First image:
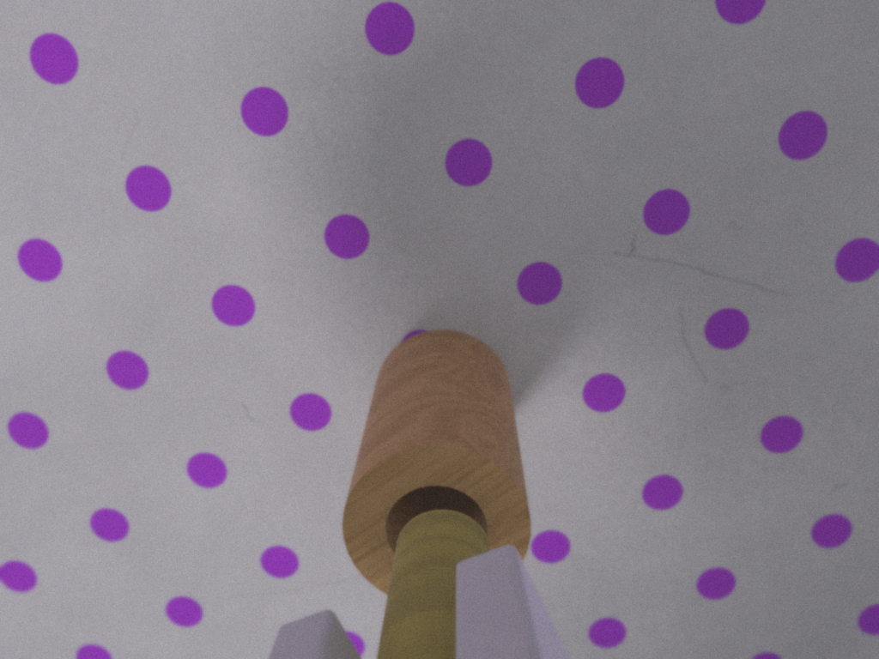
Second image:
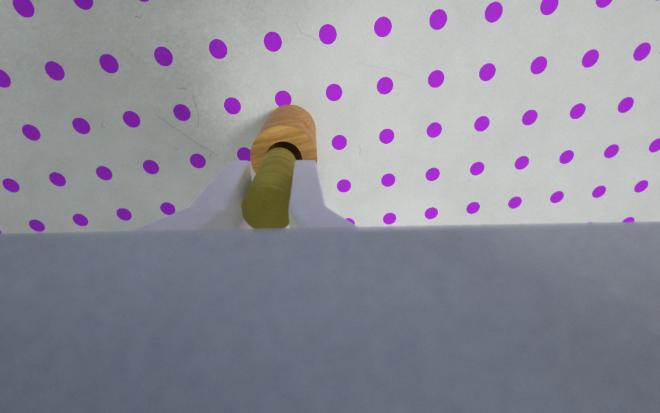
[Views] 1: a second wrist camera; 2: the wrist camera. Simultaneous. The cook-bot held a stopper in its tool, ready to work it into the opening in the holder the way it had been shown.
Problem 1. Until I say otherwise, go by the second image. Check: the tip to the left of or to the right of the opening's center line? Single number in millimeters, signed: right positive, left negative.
-1.0
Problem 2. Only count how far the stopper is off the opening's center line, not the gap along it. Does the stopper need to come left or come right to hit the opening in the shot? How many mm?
Right, 1.0 mm
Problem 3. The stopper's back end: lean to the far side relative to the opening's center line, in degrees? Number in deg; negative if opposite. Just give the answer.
0
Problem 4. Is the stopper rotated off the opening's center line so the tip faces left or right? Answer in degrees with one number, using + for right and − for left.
0
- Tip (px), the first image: (442, 549)
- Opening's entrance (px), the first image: (436, 530)
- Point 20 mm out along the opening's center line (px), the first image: (431, 637)
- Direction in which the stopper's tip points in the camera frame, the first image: [0.02, -0.34, 0.94]
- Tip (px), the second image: (280, 163)
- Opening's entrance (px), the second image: (283, 159)
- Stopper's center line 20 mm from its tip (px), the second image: (274, 185)
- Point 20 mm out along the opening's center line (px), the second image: (279, 179)
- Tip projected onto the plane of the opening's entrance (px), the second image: (281, 159)
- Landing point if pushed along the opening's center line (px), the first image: (443, 527)
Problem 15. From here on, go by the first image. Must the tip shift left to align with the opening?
Yes
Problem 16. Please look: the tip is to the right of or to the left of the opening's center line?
Right
